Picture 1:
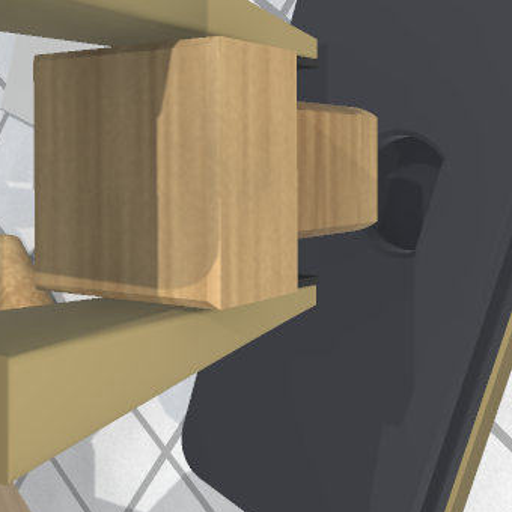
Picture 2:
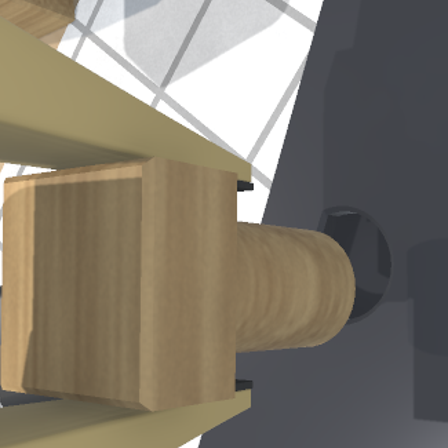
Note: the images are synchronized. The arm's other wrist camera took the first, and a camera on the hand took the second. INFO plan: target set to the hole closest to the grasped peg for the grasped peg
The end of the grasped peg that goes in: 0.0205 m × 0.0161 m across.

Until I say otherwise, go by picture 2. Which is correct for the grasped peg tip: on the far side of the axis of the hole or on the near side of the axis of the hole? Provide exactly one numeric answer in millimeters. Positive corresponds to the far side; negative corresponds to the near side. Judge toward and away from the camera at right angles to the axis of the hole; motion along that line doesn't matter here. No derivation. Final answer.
-1.5

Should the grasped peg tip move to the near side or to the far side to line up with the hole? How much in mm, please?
far side, 1.5 mm

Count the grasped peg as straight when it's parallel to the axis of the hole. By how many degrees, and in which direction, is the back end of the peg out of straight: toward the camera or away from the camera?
3°, away from the camera

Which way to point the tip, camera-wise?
Away from the camera.

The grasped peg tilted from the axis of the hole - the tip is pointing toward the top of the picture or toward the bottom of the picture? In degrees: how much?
down, 1°

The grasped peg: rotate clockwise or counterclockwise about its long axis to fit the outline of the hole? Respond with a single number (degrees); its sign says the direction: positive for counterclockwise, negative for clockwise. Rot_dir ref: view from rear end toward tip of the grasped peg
-19

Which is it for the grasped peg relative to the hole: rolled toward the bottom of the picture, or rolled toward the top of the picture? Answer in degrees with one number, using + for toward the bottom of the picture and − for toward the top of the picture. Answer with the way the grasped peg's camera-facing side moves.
-19

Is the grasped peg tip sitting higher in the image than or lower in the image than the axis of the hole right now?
lower
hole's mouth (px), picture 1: [397, 194]
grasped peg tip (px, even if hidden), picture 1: [349, 169]
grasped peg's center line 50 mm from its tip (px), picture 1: [132, 172]
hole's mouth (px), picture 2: [339, 265]
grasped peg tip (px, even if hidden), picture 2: [308, 288]
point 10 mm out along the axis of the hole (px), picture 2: [312, 264]
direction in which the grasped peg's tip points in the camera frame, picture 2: [0.61, 0.02, 0.79]
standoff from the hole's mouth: 13.6 mm
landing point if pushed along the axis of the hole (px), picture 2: [345, 288]
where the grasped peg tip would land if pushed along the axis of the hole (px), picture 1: [390, 169]

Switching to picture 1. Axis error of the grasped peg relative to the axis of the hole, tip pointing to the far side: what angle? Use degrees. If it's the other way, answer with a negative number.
3

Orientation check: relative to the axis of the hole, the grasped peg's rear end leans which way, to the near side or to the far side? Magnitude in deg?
near side, 3°
